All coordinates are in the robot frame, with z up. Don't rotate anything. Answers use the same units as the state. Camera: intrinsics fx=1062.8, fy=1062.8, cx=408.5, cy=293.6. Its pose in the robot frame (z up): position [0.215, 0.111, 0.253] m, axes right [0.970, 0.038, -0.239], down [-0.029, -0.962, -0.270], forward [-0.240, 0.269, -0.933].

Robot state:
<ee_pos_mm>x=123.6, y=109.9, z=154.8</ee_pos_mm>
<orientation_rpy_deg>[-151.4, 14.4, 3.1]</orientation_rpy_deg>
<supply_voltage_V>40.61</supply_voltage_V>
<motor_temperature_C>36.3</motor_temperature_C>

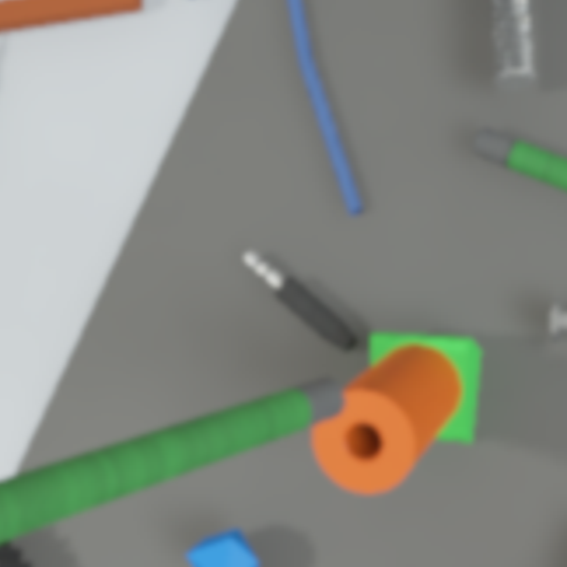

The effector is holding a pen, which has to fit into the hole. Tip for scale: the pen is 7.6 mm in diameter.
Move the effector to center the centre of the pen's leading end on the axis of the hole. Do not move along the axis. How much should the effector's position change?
x=-0.8, y=-12.7, z=-6.2
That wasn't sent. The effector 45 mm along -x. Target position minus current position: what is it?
x=-45.0, y=0.0, z=0.0
